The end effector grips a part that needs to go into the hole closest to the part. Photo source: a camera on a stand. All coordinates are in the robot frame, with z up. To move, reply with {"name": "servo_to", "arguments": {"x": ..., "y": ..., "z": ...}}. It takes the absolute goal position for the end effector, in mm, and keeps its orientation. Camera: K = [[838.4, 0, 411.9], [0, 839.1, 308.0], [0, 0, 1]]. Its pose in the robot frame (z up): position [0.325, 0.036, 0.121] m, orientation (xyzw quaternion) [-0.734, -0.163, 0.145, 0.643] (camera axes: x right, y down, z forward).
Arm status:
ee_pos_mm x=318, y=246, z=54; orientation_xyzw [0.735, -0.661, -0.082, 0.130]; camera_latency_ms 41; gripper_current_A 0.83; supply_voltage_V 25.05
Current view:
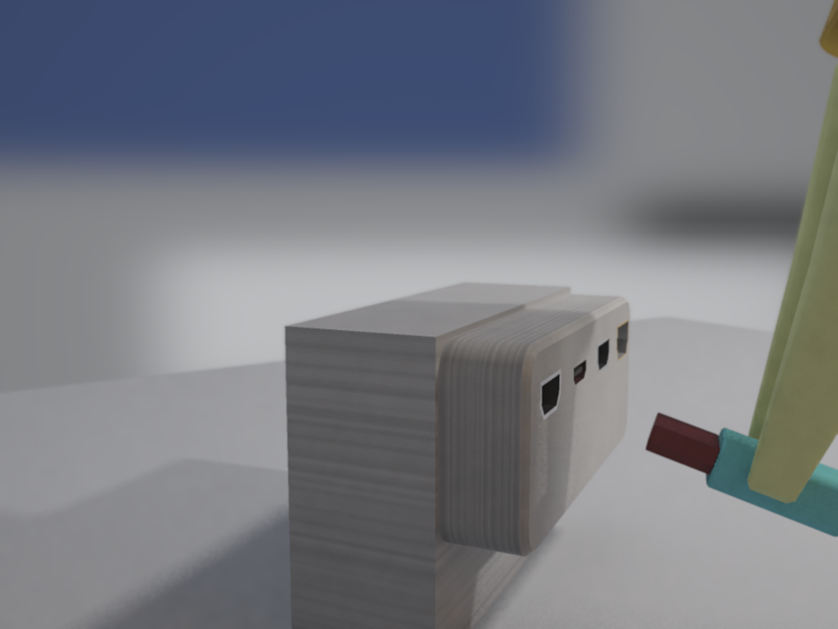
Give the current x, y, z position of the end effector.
x=318, y=246, z=54

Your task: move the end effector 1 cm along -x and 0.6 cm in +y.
{"name": "servo_to", "arguments": {"x": 308, "y": 252, "z": 54}}

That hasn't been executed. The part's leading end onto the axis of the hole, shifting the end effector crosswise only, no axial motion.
{"name": "servo_to", "arguments": {"x": 318, "y": 242, "z": 62}}

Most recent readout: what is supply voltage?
25.05 V
